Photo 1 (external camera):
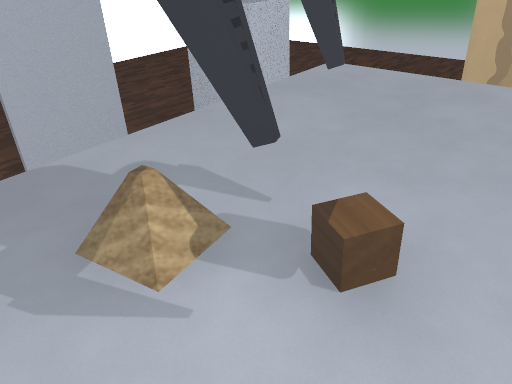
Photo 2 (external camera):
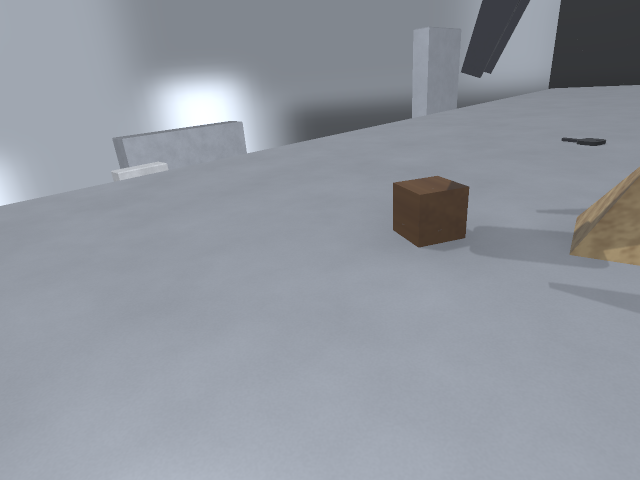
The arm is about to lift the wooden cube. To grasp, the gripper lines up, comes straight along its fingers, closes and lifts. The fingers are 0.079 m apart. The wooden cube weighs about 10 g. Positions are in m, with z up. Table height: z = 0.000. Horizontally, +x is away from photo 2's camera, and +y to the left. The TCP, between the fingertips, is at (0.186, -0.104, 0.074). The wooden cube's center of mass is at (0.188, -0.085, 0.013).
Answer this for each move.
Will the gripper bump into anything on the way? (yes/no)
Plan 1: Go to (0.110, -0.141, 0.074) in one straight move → no
